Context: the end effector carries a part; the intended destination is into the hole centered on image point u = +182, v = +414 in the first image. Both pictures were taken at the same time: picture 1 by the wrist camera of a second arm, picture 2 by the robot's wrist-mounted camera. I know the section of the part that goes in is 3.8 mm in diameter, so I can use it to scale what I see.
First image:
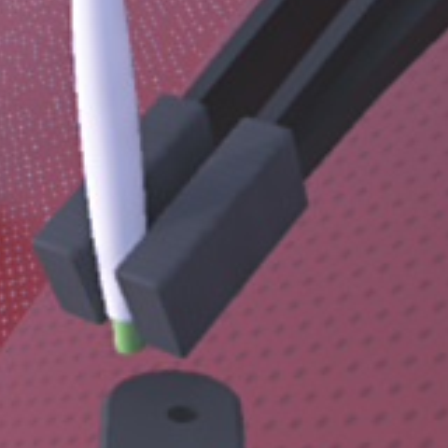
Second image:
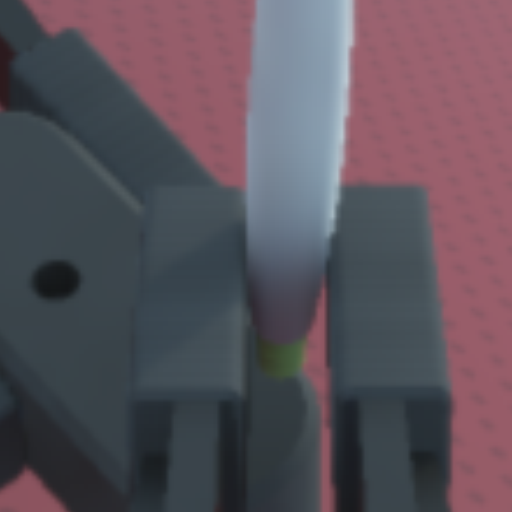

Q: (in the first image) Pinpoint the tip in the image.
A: [130, 346]
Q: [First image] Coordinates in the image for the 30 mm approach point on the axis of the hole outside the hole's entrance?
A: [184, 195]
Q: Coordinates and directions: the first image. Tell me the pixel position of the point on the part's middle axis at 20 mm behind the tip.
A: [117, 202]
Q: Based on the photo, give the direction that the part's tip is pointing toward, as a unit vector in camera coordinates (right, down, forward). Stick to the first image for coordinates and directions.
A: [0.07, 0.79, 0.60]
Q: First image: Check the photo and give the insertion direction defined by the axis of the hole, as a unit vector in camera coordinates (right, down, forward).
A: [0.00, 0.80, 0.60]
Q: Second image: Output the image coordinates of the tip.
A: [279, 359]
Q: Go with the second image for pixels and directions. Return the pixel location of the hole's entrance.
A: [165, 396]
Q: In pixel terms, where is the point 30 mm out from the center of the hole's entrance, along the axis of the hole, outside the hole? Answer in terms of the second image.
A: [145, 162]
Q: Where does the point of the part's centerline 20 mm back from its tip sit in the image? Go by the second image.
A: [291, 193]
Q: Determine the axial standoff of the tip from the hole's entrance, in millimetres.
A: 6.2
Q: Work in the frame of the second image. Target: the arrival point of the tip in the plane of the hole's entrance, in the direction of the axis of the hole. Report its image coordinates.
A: [280, 403]
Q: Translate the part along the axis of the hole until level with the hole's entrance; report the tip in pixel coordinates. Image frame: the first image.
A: [131, 387]
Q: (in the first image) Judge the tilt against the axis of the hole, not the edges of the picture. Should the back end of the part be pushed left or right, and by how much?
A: Right, 4°
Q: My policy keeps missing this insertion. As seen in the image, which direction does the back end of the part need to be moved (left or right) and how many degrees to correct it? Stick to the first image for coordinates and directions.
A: Right, 4 degrees
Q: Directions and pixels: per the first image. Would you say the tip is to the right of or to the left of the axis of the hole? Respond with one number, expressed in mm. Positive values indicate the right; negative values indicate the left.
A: -6.6
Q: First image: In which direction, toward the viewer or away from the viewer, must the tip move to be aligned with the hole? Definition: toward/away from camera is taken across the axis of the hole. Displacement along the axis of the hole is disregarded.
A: toward
